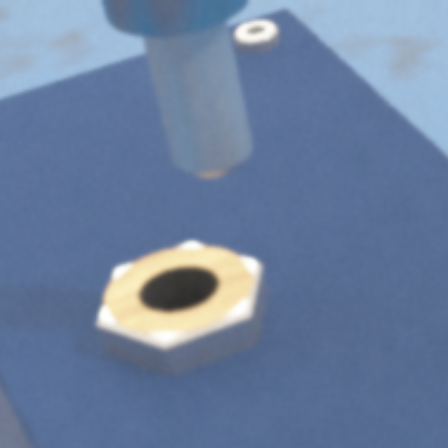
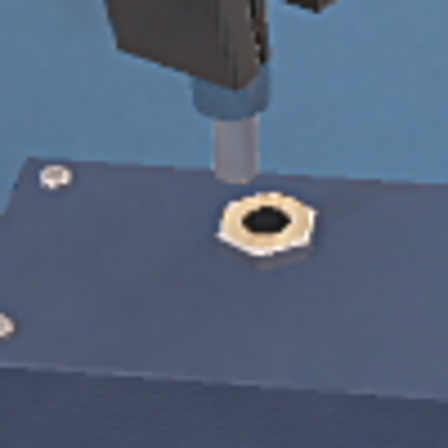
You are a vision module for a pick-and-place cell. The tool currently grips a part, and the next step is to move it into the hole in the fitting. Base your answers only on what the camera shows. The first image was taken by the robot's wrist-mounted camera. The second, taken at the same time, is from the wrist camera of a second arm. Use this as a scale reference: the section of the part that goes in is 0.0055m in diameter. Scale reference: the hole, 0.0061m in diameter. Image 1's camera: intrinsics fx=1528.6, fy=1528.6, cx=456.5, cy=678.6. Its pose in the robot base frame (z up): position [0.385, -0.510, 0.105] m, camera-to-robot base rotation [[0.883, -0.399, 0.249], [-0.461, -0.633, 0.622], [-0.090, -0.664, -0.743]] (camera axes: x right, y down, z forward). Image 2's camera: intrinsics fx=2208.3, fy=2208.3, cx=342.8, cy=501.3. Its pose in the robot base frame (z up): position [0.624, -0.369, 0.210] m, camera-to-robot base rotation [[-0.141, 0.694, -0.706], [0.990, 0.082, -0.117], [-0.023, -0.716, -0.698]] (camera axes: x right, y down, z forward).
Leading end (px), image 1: [215, 162]
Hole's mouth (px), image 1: [179, 289]
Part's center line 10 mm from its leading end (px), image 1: [182, 18]
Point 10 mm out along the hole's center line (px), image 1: [146, 164]
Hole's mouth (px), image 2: [266, 221]
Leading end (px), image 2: [237, 175]
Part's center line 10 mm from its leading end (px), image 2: [232, 105]
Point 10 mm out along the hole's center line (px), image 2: [262, 155]
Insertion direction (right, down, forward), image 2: [0.02, 0.72, 0.70]
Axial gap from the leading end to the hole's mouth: 10 mm
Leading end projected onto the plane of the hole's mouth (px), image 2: [241, 240]
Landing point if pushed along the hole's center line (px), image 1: [243, 285]
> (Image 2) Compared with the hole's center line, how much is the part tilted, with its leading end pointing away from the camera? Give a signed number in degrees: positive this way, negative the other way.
0
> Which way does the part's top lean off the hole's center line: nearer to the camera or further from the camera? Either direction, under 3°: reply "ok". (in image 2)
ok
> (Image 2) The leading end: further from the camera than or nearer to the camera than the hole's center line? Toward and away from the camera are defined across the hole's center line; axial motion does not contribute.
Nearer
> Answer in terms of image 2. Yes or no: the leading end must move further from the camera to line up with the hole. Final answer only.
Yes
